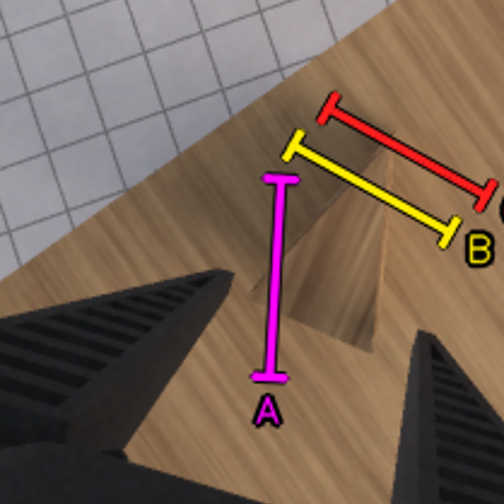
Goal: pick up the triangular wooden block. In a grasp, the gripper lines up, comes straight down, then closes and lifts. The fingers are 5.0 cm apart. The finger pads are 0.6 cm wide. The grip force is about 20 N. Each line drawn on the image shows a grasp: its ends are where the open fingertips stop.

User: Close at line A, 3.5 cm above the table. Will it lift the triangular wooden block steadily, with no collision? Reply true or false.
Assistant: false
